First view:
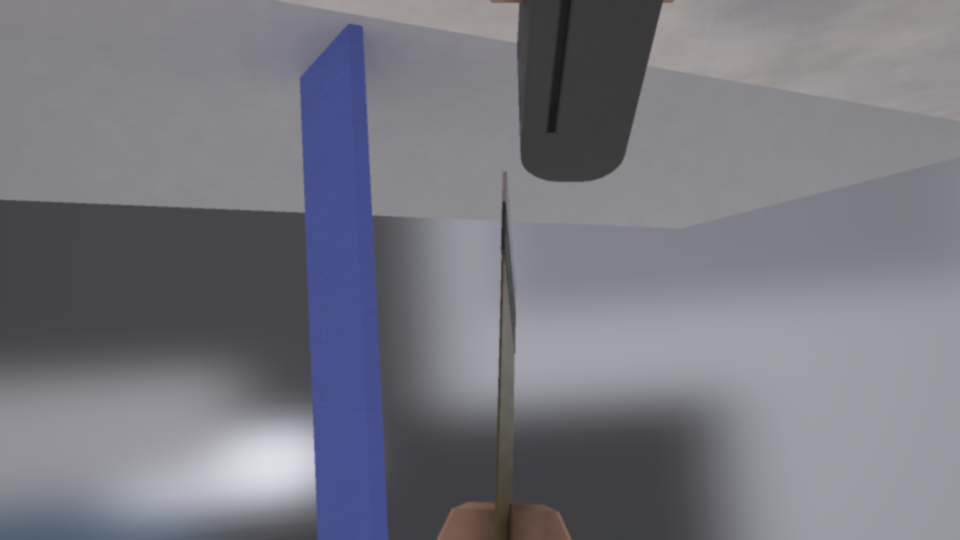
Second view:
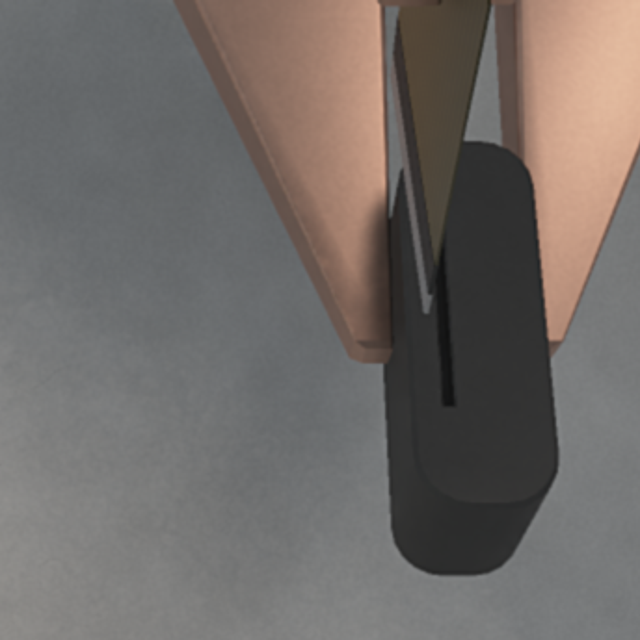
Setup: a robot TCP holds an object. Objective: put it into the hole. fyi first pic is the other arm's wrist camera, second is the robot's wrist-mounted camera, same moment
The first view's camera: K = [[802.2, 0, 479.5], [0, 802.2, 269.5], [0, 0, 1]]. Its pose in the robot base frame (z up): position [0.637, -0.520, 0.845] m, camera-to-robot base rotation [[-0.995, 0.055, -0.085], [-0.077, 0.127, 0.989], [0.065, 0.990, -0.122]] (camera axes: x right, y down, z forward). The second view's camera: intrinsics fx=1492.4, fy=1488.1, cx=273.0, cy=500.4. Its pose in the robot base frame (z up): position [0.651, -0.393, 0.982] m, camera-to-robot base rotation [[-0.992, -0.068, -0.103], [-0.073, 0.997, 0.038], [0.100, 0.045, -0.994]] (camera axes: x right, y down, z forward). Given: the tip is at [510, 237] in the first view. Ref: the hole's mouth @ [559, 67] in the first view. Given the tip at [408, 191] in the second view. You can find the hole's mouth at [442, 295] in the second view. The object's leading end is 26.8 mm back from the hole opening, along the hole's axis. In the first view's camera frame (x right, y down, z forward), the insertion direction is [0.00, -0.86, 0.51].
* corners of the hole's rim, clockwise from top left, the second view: [430, 192], [440, 192], [455, 404], [444, 405]
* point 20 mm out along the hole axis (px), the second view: [467, 205]
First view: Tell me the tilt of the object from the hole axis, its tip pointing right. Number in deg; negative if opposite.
+2
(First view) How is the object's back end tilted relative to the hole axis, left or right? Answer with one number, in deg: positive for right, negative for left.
-2
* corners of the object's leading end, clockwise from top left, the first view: [503, 175], [507, 175], [516, 286], [512, 286]
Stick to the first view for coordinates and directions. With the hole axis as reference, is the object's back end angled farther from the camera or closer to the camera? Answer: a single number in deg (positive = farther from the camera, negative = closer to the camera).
+1
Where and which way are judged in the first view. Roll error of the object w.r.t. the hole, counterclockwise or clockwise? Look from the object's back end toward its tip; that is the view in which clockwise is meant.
counterclockwise
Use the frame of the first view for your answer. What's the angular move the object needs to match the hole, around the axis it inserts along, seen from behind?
4 degrees clockwise
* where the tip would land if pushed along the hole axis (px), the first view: [506, 80]
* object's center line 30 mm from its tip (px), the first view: [505, 473]
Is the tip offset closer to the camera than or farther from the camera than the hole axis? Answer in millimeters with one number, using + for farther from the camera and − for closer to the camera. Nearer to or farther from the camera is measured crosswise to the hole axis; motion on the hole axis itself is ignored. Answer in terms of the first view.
+1.9
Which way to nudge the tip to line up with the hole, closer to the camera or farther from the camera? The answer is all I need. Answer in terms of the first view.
closer
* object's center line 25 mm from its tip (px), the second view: [432, 40]
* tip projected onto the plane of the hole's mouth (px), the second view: [382, 314]
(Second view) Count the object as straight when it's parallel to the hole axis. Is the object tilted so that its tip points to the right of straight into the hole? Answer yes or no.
yes
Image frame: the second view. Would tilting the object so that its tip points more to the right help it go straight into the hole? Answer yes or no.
no
